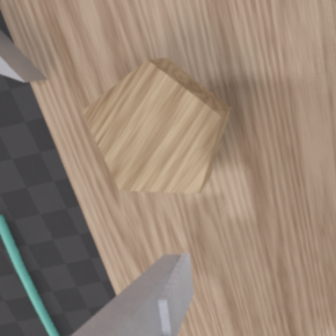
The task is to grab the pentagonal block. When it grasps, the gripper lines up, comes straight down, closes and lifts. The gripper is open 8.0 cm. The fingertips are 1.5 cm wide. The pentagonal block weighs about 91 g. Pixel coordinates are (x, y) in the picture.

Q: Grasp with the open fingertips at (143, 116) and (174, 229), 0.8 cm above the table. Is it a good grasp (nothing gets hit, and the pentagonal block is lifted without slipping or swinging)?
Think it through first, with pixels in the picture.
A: Way in: a finger hits the pentagonal block at (114, 125).
Answer: No
